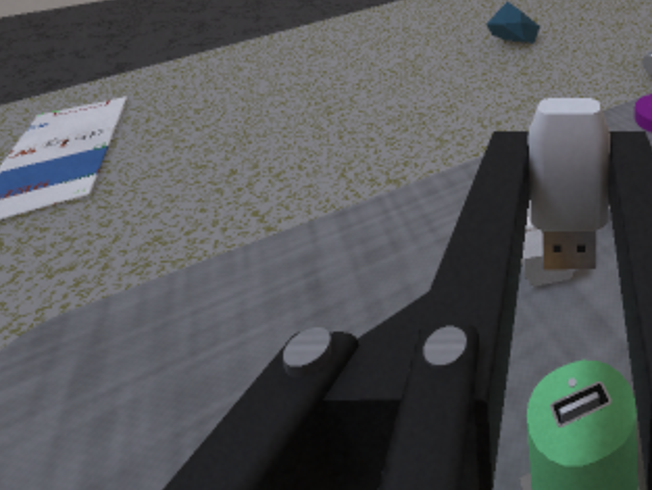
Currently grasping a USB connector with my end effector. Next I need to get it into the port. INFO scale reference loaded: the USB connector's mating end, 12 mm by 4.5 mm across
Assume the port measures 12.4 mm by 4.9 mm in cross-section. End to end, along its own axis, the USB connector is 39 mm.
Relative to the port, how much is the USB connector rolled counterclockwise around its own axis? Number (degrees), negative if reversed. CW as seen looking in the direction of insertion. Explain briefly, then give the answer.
Across its tip, its midline runs from (543, 262) to (595, 262)
Matched to the port, that would run from (544, 270) to (593, 254)
So it's rolled about 22° clockwise
Final answer: -22
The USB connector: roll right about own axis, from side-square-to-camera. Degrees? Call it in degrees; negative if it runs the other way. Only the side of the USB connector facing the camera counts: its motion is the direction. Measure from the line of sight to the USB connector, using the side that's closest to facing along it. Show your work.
Across its tip, its midline runs from (543, 262) to (595, 262)
Square to the camera, that would run from (543, 262) to (595, 262)
So it's rolled about 0°
Final answer: 0
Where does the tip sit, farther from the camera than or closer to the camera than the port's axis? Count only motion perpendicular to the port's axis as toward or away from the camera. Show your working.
Tip at (569, 262), port at (580, 403)
Gap along the axis ≈ 34.3 mm
Pushed straight in, it lands at (575, 390)
Its miss has a component of 13.5 px farther from the camera
Scale that way ≈ 4.21 px/mm
Offset = 13.5 / 4.21 = 3.2 mm
Final answer: farther
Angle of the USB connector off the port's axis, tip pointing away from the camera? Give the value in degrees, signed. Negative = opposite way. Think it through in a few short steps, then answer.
If it were straight, the USB connector would be seen about 51° from end-on
It's seen about 48° from end-on
Its tail end leans 51 - 48 = 3° closer to the camera, so its tip points farther from the camera
Final answer: 3
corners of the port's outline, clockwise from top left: (552, 405), (600, 383), (609, 401), (560, 425)
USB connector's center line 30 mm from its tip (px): (569, 143)
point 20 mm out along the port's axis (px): (577, 328)
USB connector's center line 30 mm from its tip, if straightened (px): (563, 139)
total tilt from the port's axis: 4°
